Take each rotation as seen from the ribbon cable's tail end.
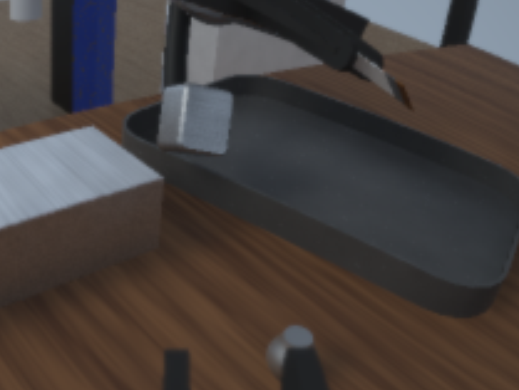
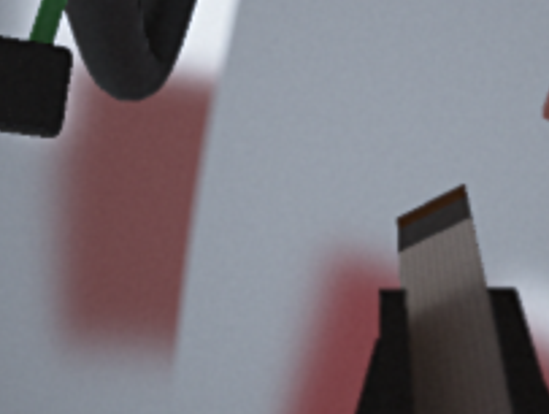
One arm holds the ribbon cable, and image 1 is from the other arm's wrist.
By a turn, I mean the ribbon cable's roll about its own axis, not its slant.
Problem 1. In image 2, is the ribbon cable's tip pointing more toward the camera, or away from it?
away
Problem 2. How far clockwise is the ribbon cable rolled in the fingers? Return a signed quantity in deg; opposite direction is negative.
-32
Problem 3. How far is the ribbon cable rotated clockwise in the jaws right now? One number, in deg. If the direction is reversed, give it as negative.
-32
